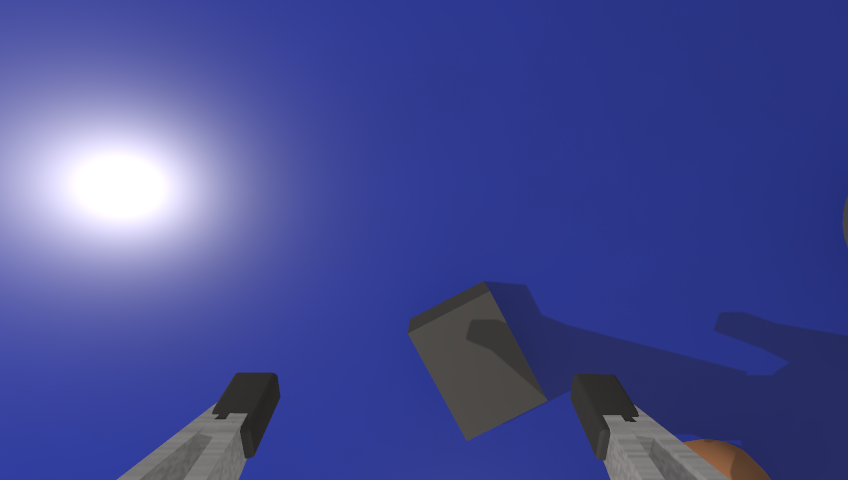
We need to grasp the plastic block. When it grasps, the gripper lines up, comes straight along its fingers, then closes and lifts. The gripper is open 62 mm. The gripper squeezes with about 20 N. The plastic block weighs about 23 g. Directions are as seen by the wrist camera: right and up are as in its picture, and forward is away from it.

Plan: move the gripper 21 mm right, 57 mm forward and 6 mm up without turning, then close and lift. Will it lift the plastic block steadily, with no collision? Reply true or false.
false

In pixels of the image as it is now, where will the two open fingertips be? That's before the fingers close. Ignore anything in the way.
(396, 312) and (578, 313)

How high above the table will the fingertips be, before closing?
21 mm
